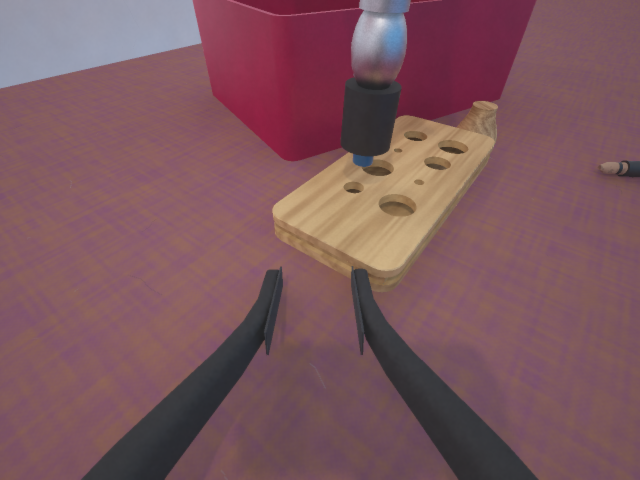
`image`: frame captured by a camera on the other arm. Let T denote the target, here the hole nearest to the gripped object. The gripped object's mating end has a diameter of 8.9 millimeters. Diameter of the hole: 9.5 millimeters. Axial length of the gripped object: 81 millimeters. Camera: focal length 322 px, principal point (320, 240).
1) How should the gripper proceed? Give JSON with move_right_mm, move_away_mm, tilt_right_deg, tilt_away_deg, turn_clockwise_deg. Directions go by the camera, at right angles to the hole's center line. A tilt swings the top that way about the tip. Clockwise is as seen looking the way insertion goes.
{"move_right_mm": -2.8, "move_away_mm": -2.4, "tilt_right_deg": -2, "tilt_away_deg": 0, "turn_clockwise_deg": 0}

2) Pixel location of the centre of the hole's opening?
(353, 187)

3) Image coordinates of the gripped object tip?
(362, 161)

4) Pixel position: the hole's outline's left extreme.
(343, 186)

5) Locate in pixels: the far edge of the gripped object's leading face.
(362, 157)

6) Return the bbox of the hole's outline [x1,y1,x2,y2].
[343, 181, 364, 193]

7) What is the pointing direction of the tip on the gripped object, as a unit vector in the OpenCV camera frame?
[-0.03, 0.73, 0.68]

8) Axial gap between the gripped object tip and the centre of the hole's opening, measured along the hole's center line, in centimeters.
1.20 cm

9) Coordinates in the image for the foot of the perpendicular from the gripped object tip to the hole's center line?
(355, 164)

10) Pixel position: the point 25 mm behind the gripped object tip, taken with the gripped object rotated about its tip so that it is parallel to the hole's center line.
(368, 103)

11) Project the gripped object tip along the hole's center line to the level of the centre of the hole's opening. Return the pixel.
(360, 184)

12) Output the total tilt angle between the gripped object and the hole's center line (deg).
2
